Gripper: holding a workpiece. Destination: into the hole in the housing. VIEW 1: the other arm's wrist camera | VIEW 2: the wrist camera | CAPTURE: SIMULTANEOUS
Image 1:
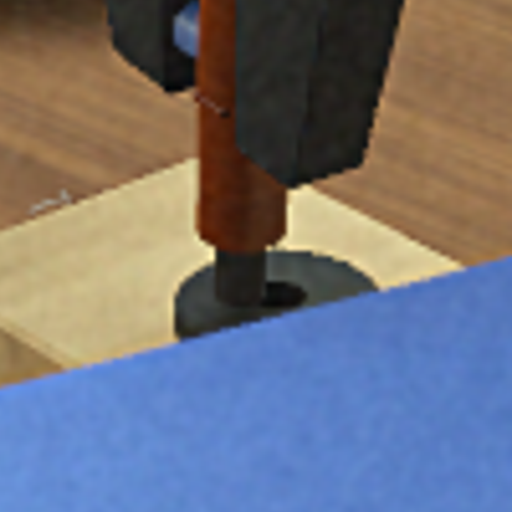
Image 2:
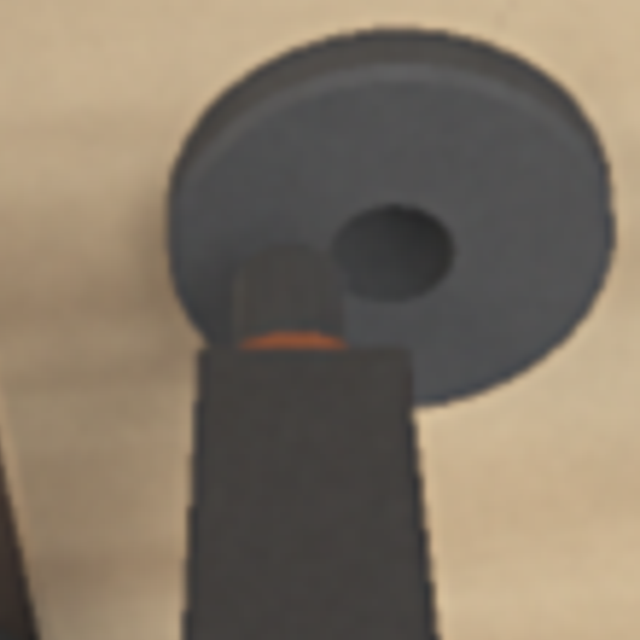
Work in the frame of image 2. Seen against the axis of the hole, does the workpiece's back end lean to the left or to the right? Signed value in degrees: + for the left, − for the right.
1

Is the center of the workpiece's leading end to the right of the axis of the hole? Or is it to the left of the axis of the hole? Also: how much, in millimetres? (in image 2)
Left, 3.5 mm

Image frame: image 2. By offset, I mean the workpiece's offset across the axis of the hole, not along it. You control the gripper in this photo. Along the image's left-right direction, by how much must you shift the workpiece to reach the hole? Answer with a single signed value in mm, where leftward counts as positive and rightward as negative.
-3.5 mm
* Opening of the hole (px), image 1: (278, 295)
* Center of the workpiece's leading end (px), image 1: (239, 294)
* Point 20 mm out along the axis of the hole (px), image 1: (276, 41)
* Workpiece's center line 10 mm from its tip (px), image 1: (242, 175)
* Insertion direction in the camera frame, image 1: [0.01, 0.78, 0.62]
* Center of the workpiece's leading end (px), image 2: (291, 282)
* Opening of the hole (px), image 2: (392, 254)
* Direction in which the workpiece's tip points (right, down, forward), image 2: [0.00, -0.79, 0.61]
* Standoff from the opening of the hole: 1.3 mm
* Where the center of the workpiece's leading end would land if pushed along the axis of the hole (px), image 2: (290, 258)
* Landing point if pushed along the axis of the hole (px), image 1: (239, 309)

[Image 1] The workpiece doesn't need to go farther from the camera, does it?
Yes, it does.
